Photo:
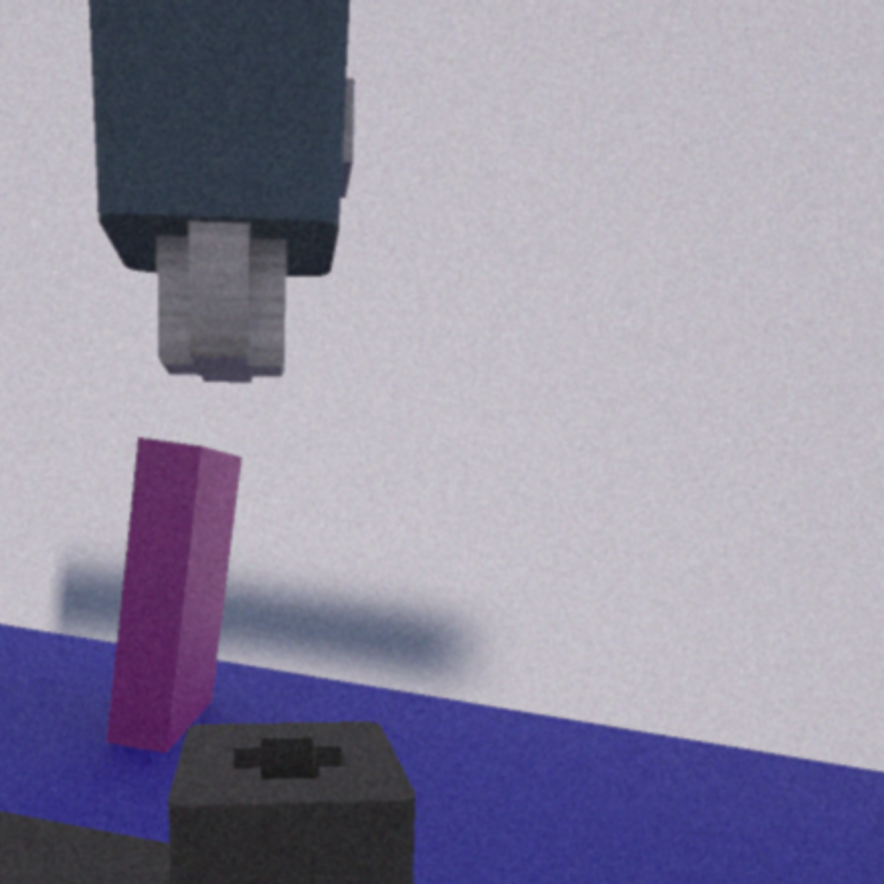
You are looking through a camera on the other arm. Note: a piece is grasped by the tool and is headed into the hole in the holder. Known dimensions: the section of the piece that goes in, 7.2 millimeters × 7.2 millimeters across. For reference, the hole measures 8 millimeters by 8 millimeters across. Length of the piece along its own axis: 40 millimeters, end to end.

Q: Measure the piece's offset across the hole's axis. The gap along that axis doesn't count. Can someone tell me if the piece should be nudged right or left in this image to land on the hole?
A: It should be nudged right.
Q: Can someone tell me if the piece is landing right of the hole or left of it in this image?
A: It's landing left of it.
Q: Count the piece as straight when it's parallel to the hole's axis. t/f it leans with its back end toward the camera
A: false
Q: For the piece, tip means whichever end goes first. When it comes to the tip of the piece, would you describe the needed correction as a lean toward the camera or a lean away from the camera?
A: Away
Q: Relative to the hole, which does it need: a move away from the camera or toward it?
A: away
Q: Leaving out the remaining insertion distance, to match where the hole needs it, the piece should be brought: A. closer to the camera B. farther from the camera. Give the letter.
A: B
